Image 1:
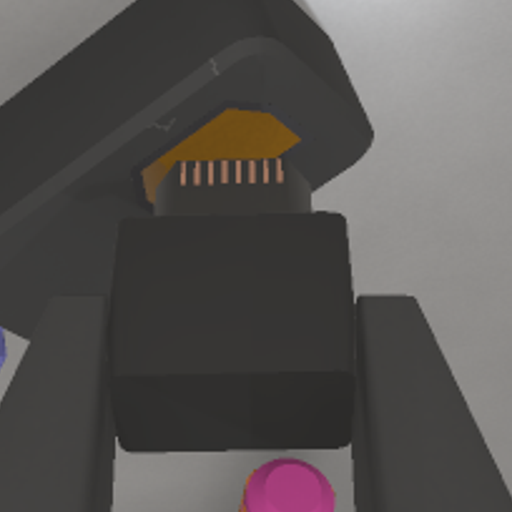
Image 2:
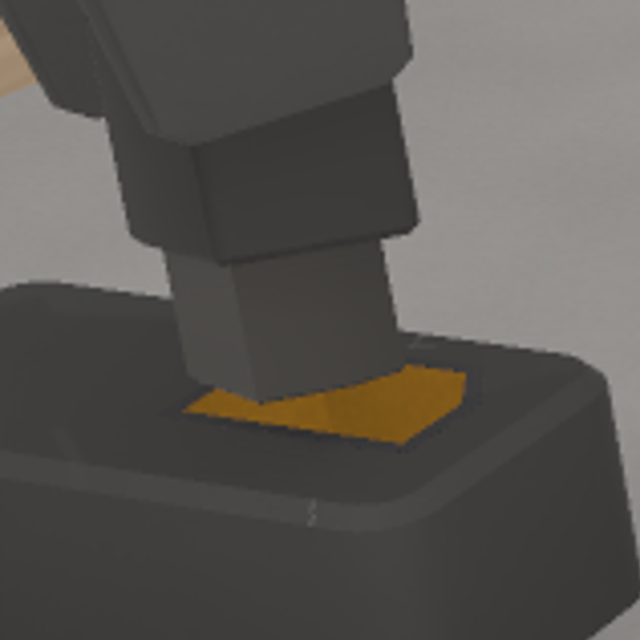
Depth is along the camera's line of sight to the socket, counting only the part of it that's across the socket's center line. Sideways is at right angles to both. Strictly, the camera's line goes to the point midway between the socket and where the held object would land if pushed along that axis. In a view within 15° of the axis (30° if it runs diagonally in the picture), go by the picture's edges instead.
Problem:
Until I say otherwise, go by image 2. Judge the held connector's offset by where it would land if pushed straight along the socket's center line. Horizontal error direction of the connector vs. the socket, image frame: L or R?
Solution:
L

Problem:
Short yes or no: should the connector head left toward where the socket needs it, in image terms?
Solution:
No

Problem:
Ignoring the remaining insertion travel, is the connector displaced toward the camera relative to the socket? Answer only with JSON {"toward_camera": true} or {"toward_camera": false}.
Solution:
{"toward_camera": true}

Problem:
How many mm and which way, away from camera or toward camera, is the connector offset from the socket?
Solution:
2.2 mm toward the camera.

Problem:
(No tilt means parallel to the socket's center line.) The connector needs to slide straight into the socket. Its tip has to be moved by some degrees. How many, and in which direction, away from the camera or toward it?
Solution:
15 degrees, away from the camera.
